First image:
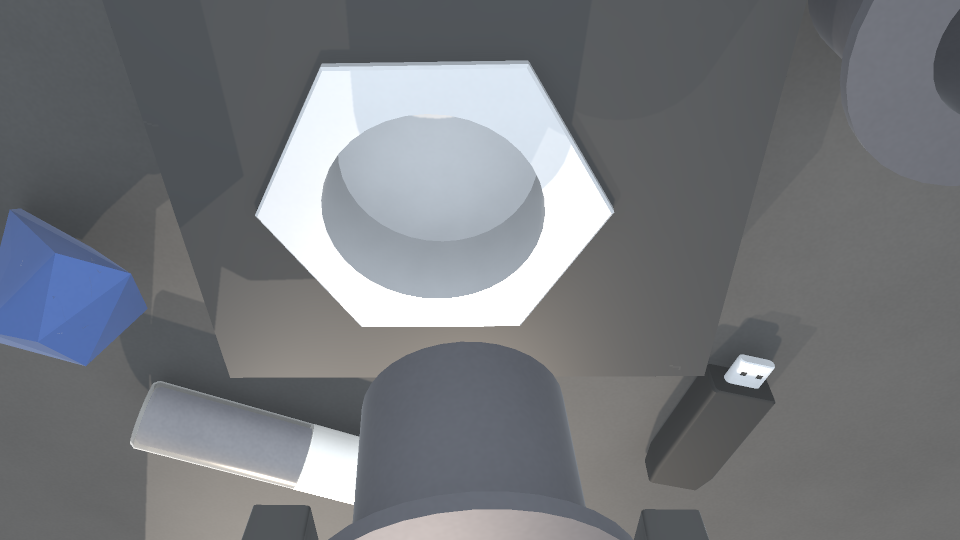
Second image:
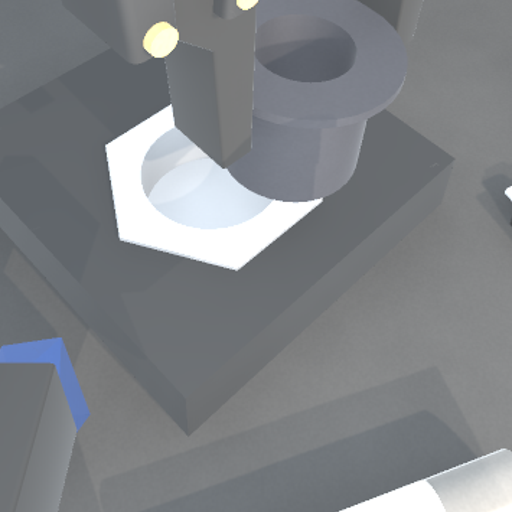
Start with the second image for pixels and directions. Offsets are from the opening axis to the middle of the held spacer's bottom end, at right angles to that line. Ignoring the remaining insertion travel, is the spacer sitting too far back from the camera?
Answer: No.
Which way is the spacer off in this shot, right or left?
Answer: It's off to the right.
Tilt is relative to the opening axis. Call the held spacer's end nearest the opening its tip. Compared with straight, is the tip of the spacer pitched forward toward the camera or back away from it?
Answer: The tip is pitched forward toward the camera.
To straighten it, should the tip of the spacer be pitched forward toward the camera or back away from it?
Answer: The tip should be pitched back away from the camera.
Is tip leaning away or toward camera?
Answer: toward
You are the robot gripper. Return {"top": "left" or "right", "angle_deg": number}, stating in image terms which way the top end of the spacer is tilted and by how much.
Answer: {"top": "right", "angle_deg": 2.5}
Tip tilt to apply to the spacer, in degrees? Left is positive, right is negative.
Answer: -2.5°
